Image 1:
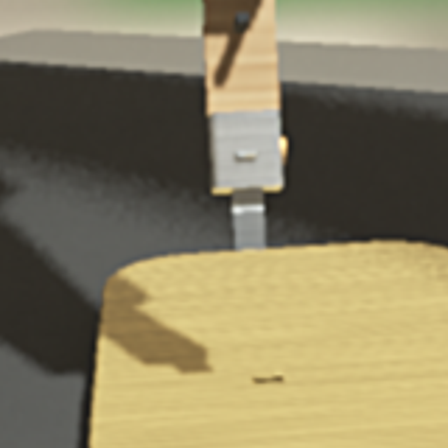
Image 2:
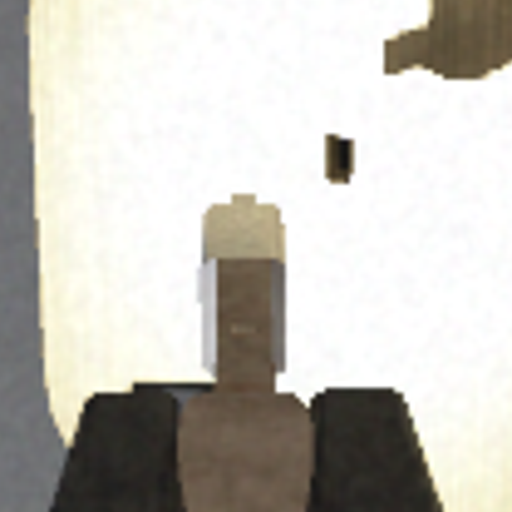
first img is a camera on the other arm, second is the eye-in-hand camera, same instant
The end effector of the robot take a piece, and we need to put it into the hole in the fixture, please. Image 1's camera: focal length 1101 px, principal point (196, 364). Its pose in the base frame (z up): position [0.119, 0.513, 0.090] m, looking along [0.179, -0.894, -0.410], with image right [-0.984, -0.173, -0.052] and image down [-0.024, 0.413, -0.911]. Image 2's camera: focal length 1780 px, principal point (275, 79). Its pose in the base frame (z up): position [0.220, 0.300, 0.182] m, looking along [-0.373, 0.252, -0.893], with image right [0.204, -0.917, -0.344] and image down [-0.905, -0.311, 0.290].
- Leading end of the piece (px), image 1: (250, 251)
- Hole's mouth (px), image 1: (267, 378)
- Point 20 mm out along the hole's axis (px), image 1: (264, 270)
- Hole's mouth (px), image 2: (339, 159)
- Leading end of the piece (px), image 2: (243, 215)
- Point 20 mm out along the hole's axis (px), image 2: (276, 226)
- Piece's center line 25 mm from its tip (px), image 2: (244, 334)
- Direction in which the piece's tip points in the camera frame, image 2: [-0.02, -0.32, 0.95]
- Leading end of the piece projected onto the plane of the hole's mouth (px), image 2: (322, 135)
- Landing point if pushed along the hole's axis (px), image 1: (254, 384)
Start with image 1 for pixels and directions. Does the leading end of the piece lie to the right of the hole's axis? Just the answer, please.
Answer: No
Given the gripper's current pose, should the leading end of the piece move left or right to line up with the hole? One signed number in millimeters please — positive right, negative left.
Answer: 2.3
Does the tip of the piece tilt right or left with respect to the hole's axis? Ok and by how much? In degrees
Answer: Right, 1°
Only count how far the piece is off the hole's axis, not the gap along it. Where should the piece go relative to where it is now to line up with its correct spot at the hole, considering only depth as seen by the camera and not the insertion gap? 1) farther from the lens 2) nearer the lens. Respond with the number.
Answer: 1
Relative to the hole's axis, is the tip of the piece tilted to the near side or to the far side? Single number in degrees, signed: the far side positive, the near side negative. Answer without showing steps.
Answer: -21
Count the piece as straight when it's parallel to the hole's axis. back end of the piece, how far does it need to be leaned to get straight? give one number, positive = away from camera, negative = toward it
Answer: -21°
